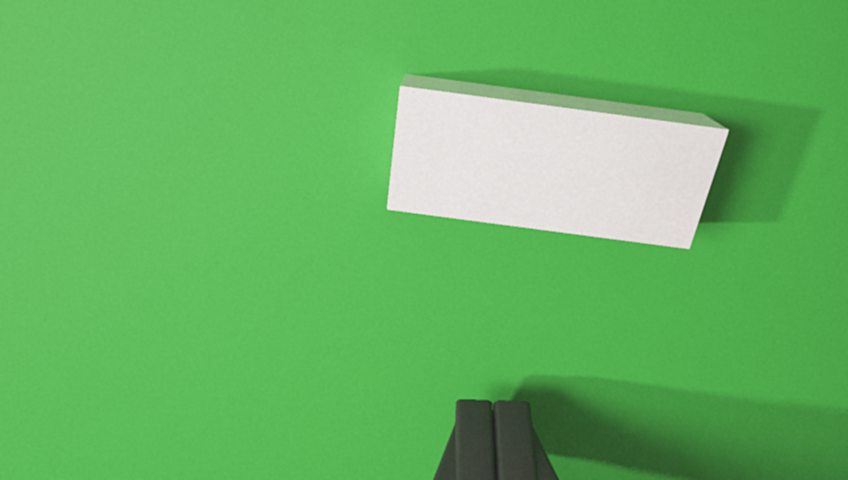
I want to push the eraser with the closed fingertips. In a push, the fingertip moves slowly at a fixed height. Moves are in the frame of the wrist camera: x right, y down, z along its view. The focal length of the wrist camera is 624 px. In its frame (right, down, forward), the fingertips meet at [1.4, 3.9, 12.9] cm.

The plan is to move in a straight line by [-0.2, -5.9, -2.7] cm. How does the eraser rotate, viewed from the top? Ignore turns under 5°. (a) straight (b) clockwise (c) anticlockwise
b

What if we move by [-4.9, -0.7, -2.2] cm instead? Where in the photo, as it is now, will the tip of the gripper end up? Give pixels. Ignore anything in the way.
[217, 428]

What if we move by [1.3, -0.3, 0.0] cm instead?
[550, 413]

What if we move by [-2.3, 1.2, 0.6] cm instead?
[381, 475]

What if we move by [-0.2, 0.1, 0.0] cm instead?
[479, 435]
